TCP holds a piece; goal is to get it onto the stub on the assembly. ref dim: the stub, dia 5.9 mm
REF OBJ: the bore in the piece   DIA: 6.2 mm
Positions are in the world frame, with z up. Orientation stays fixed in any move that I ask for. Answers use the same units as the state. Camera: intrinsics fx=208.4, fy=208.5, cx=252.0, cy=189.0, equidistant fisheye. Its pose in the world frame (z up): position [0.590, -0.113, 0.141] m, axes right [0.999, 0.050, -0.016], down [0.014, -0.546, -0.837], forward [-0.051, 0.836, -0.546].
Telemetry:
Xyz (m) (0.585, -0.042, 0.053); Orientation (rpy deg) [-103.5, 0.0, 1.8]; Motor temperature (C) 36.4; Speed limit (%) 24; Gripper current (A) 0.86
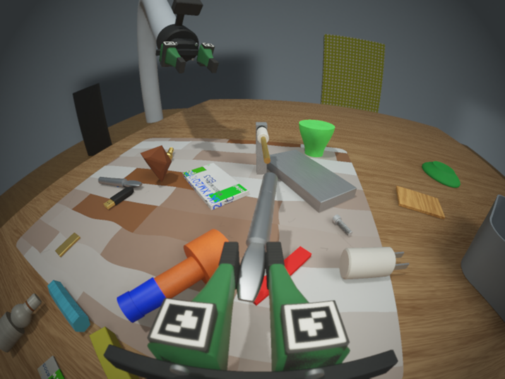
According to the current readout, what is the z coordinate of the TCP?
0.053 m
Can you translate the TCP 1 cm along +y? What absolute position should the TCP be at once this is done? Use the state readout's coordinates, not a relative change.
(0.585, -0.032, 0.053)
